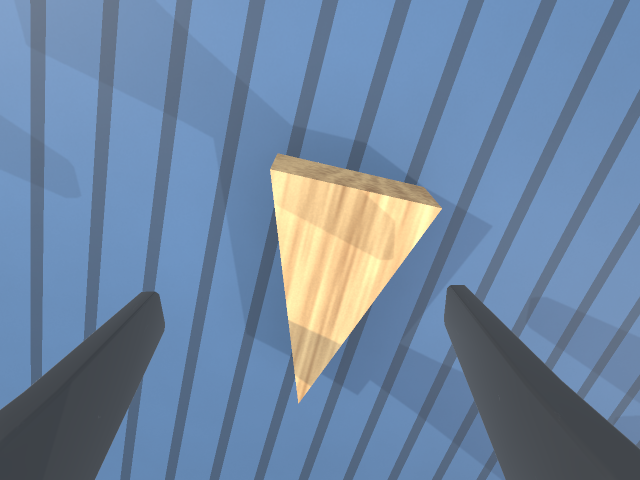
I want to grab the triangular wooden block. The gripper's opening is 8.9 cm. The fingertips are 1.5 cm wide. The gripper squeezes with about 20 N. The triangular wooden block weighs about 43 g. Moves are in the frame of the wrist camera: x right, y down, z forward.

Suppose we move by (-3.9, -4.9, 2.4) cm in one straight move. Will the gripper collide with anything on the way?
Yes.

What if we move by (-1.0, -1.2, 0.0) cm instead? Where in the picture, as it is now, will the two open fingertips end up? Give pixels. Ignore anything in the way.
(131, 271) and (413, 264)

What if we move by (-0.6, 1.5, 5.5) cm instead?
(195, 322) and (394, 318)

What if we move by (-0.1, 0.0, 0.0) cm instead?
(158, 309) and (441, 303)

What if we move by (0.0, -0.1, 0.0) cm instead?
(162, 305) and (445, 299)

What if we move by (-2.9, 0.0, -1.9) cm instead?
(29, 321) and (359, 314)

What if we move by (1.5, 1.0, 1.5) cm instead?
(222, 331) and (476, 326)

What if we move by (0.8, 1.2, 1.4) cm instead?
(199, 336) and (455, 331)
